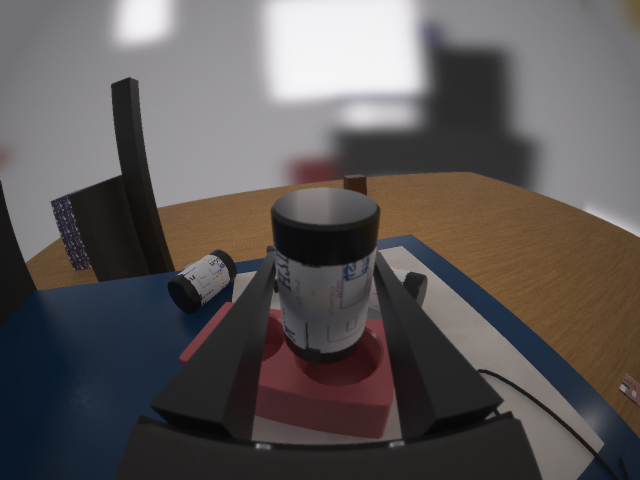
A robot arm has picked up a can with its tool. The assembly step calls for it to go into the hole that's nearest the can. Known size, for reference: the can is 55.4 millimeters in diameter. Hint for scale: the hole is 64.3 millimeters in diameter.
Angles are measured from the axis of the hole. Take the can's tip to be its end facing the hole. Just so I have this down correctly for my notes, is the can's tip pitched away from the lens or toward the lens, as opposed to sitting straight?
Away
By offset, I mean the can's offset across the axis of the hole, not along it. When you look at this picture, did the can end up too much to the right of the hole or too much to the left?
left
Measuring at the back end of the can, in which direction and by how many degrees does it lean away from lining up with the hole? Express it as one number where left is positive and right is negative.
-4°
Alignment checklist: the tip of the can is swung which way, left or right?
left
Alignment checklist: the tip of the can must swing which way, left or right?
right
